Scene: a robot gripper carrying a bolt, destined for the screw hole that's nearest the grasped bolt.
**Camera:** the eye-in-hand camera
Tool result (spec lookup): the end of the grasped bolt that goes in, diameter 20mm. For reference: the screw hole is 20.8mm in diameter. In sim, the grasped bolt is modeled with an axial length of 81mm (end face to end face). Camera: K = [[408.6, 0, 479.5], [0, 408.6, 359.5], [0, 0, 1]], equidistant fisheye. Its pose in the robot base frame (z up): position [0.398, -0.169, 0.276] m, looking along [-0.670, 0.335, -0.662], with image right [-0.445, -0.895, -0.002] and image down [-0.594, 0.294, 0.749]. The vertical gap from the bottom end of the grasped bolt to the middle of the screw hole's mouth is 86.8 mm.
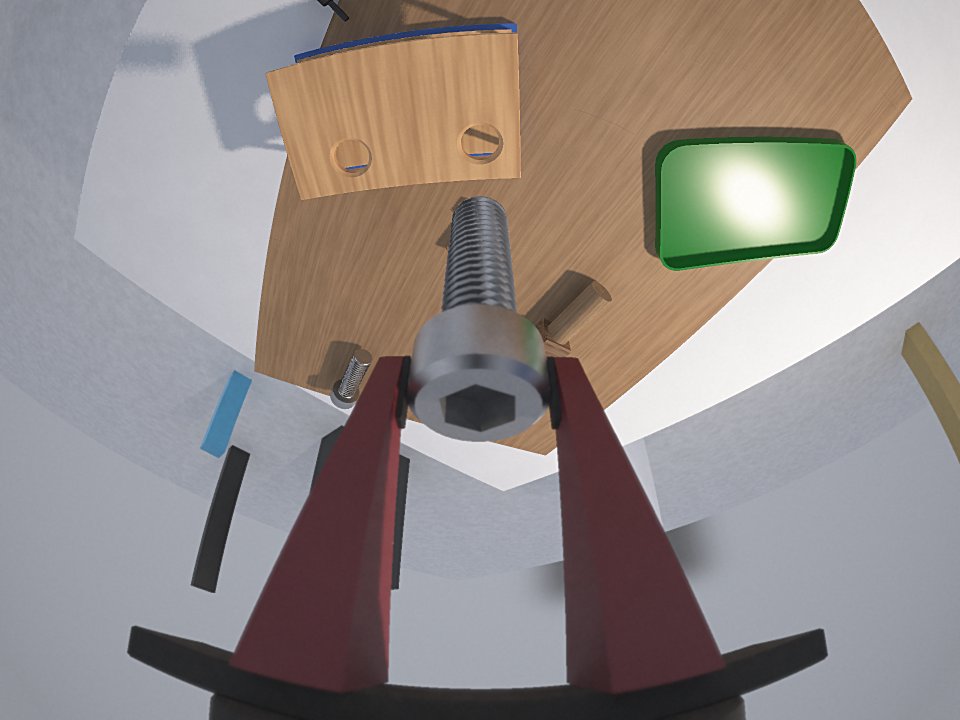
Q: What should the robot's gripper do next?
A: It's lined up and straight, so guide it straight in.
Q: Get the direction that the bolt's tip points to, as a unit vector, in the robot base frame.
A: [0.00, 0.00, -1.00]
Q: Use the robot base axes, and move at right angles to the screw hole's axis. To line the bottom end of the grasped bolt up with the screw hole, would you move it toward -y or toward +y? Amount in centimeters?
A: -y, 0.01 cm
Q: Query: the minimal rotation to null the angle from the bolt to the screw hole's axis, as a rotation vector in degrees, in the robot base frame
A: [0, 0, 0]
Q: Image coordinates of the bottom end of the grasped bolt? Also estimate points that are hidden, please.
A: [479, 219]
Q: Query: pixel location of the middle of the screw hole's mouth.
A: [480, 143]
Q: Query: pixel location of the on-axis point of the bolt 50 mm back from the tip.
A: [478, 311]
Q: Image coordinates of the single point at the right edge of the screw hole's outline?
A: [499, 144]
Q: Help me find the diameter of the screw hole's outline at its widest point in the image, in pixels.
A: 39 px
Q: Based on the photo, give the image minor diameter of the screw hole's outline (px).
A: 35 px
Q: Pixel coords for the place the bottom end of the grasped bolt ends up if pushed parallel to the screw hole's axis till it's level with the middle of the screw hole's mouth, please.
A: [479, 144]
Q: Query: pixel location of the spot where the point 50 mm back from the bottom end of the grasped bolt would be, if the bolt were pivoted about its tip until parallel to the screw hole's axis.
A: [478, 311]
